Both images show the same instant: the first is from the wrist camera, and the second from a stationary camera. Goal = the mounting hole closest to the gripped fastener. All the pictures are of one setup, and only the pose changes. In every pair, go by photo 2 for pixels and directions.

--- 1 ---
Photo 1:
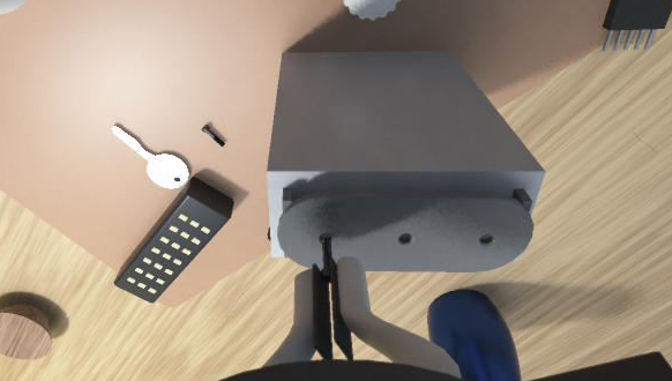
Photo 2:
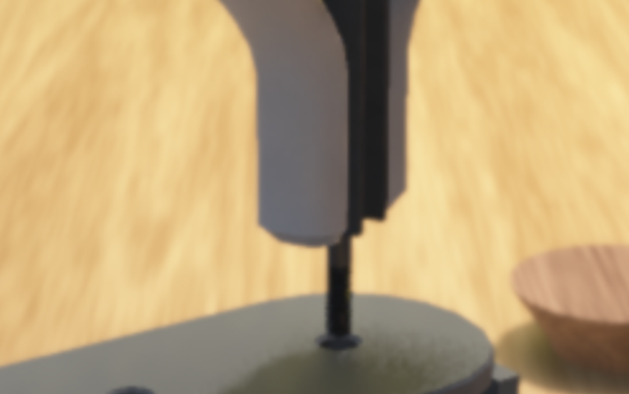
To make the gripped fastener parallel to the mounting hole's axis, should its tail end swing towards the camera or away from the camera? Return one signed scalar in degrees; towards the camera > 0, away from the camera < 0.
0.0

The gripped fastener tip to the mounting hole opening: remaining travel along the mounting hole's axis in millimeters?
1 mm

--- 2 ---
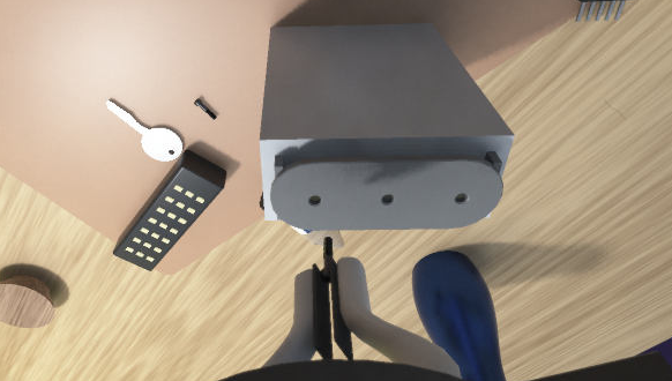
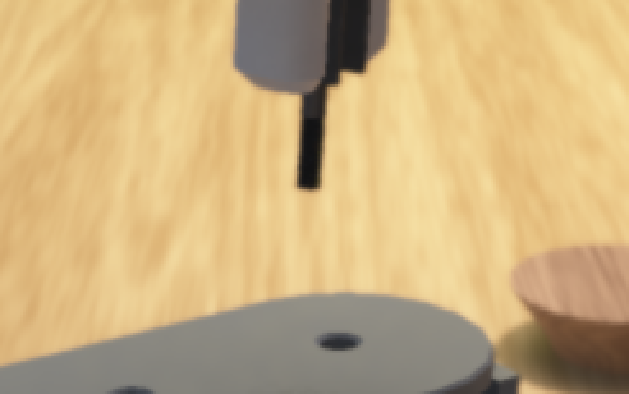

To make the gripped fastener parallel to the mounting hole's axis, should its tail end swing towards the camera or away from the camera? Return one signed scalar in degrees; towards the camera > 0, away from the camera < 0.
1.1

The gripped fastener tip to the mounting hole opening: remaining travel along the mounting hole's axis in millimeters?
18 mm

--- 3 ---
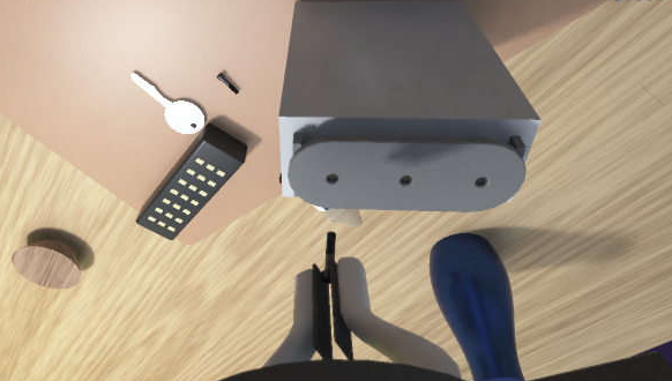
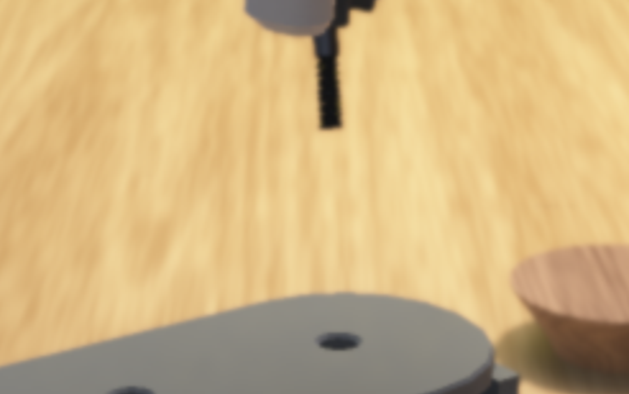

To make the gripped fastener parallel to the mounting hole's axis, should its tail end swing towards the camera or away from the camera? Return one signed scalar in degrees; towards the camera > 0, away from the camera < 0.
11.0

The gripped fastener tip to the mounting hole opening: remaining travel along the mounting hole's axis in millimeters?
23 mm

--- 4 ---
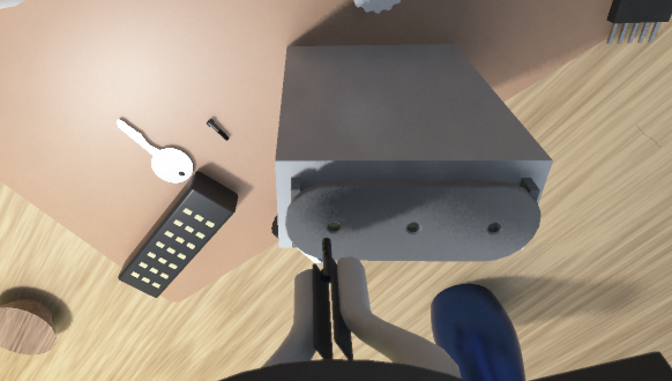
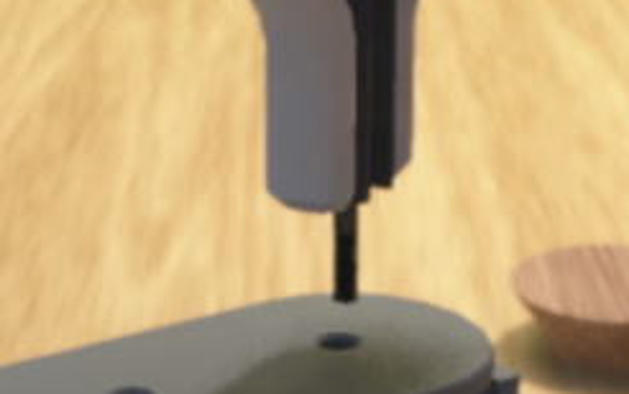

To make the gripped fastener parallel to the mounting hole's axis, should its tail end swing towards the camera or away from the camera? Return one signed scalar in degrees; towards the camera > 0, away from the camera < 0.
0.0

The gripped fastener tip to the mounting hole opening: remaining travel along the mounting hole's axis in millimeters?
3 mm
